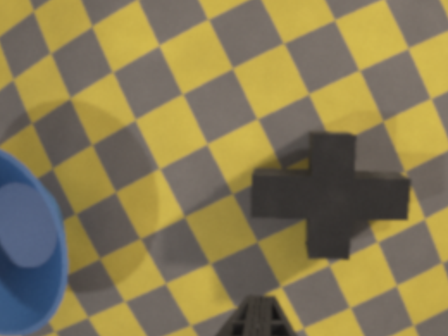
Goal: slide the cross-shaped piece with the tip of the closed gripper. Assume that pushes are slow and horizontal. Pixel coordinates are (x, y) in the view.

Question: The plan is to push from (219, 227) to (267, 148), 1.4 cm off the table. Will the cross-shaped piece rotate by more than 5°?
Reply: Yes
